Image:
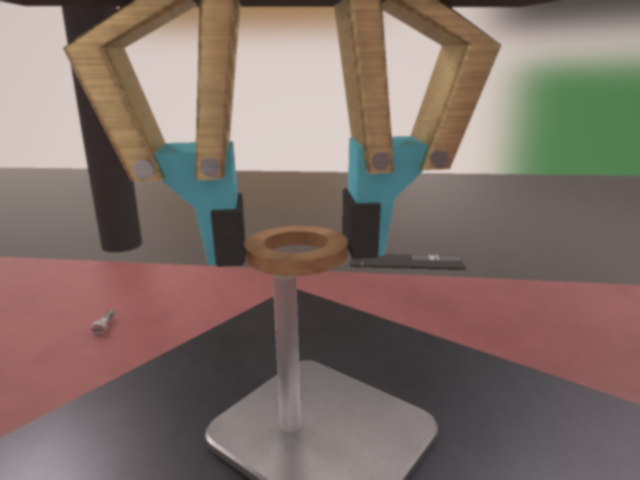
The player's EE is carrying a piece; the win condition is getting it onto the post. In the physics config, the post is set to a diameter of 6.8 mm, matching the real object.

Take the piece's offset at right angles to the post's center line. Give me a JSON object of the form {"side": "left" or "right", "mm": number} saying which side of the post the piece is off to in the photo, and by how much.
{"side": "right", "mm": 3.7}

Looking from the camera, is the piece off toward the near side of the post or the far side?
Near side

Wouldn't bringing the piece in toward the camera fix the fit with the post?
No
